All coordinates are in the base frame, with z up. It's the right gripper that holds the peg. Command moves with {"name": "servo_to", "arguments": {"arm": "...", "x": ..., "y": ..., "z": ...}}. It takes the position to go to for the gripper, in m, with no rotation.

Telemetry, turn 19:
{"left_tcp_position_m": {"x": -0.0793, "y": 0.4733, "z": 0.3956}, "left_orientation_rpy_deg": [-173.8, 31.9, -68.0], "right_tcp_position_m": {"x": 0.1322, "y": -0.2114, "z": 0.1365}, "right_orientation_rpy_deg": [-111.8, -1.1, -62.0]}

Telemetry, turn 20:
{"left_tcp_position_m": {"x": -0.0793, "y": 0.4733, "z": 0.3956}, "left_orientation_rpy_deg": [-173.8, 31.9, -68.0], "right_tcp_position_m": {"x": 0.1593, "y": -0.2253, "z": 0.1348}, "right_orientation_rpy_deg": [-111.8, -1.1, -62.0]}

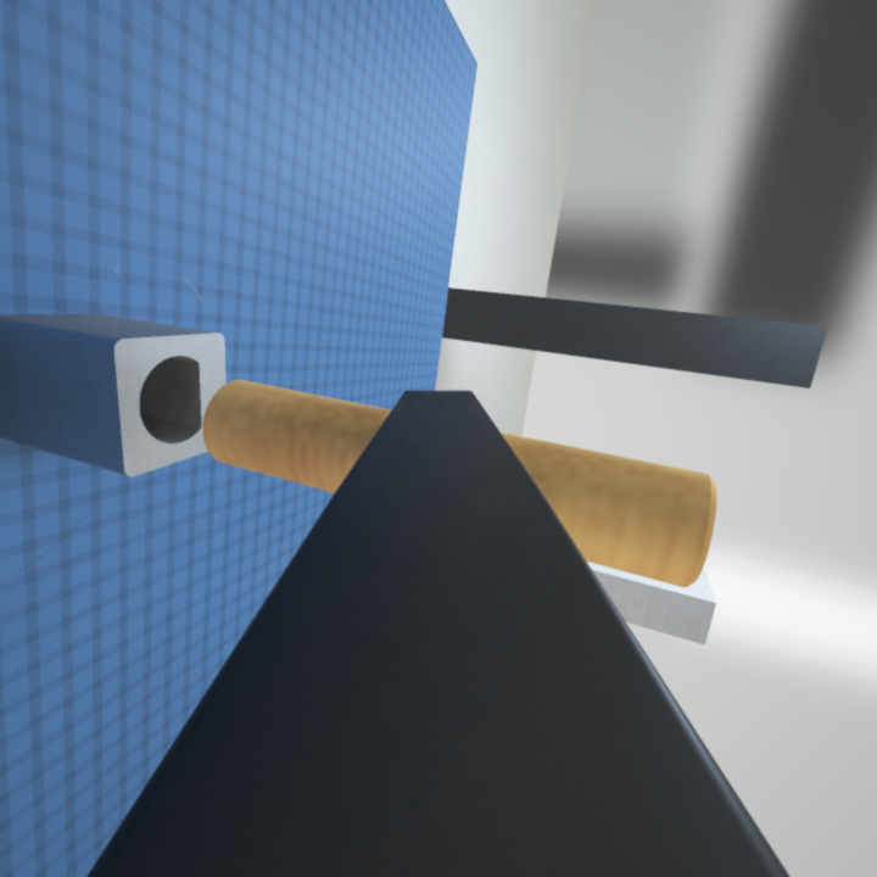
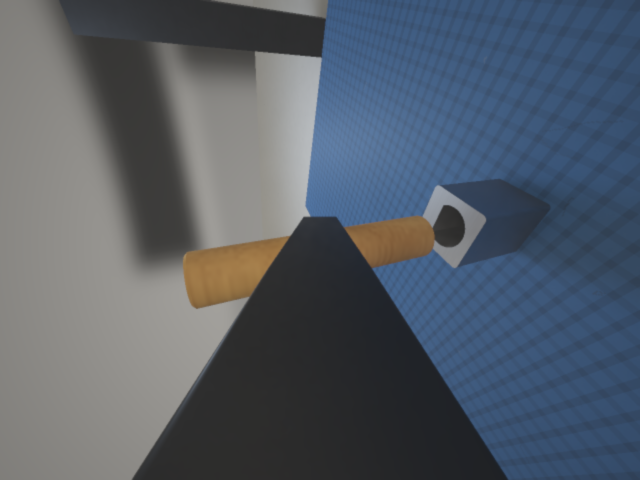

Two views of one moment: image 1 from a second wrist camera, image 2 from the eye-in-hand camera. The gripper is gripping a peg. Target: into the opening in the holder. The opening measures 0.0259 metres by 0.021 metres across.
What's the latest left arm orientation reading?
[-173.8, 31.9, -68.0]
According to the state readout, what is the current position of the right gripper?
{"x": 0.1593, "y": -0.2253, "z": 0.1348}
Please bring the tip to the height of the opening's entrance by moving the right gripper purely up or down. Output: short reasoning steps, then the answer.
Now at {"x": 0.1593, "y": -0.2253, "z": 0.1348}
Move by {"x": 0.0000, "y": 0.0000, "z": -0.0235}
x: 0.1593 + 0.0000 = 0.1593
y: -0.2253 + 0.0000 = -0.2253
z: 0.1348 - 0.0235 = 0.1113
Answer: {"name": "servo_to", "arguments": {"arm": "right", "x": 0.1593, "y": -0.2253, "z": 0.1113}}
